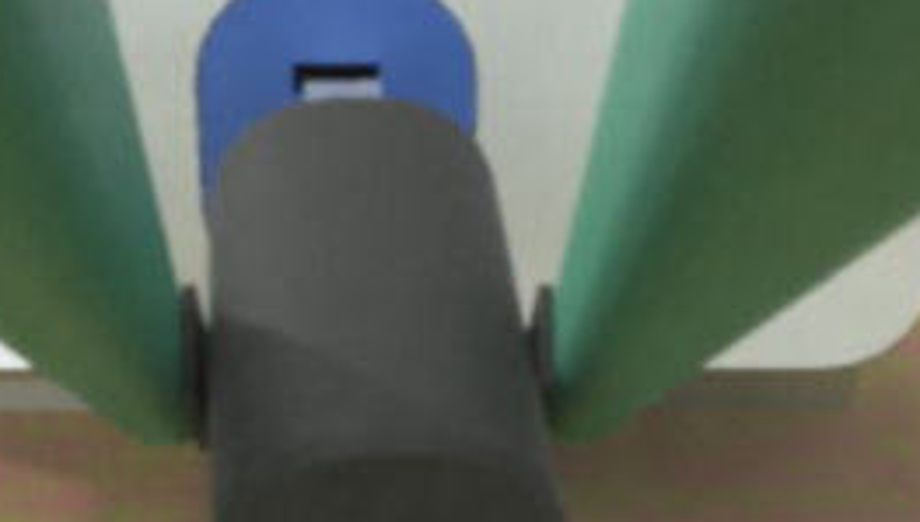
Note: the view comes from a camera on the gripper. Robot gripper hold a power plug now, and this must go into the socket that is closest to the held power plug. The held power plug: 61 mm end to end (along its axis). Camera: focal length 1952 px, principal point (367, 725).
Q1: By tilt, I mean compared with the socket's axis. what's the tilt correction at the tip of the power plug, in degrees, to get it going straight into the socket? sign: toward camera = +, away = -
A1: -4.5°
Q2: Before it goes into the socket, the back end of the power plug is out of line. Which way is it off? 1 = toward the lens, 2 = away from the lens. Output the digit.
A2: 2
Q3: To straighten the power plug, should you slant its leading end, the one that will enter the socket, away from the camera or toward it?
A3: away
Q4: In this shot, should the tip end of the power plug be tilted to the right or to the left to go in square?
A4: It should be tilted to the right.
